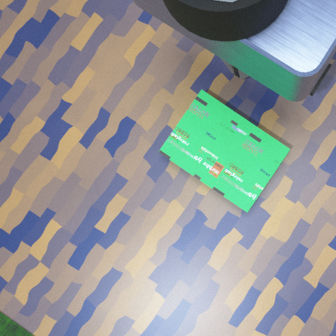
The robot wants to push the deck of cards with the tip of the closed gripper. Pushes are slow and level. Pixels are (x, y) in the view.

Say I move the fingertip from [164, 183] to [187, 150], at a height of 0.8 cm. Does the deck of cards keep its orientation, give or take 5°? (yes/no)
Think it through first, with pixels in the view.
In the view, it goes mostly up.
The center of mass is at [225, 151].
The push's line passes left of the center of mass.
Pushing up, left of the center of mass, turns it clockwise.
Answer: no
